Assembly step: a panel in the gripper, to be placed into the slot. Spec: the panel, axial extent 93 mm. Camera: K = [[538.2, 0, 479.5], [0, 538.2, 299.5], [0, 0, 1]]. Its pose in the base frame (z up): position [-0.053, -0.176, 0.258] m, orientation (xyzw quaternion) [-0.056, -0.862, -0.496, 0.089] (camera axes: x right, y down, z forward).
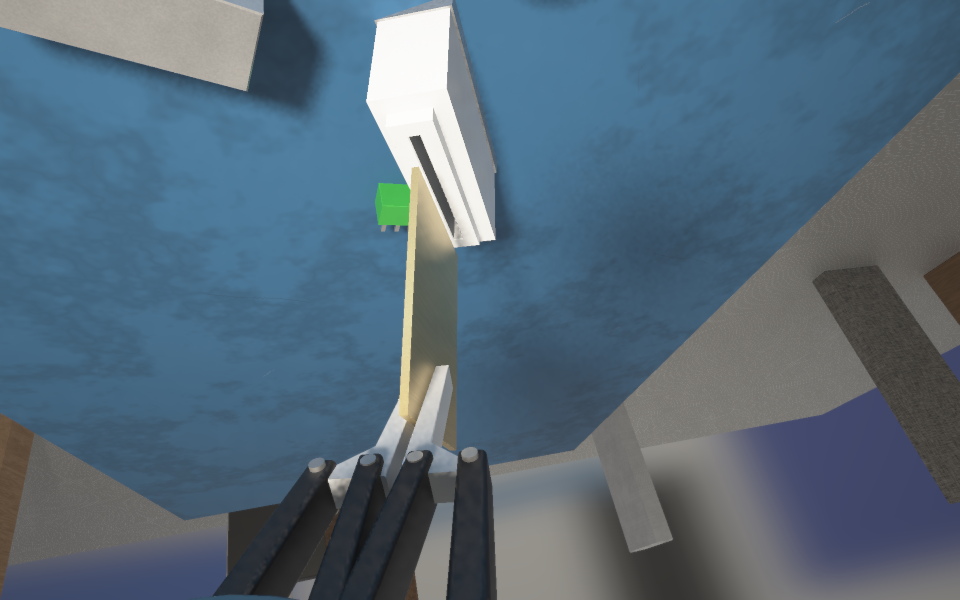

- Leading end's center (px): (437, 217)
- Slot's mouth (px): (439, 194)
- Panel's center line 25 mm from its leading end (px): (436, 268)
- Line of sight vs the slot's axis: 51 degrees
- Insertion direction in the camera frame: [0.00, -0.89, 0.46]
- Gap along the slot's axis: 12.7 mm
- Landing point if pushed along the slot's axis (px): (438, 194)
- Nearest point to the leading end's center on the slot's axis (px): (438, 218)

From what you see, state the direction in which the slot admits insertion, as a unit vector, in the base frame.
[-0.21, -0.04, -0.98]

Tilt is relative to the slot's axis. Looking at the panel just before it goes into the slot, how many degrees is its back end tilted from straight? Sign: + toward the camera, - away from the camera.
-3°

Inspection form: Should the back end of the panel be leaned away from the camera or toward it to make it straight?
The back end should be leaned 3° toward the camera.

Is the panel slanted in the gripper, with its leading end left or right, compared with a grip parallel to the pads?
Right

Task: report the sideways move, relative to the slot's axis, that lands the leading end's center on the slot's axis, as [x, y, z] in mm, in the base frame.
[-0.1, 0.5, 0.0]

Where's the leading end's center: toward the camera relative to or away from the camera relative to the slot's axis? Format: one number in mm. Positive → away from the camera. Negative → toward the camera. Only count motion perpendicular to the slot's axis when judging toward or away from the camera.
-0.5

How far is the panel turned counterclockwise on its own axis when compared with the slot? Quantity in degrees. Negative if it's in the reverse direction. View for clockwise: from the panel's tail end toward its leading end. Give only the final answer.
-2
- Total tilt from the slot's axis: 3 degrees
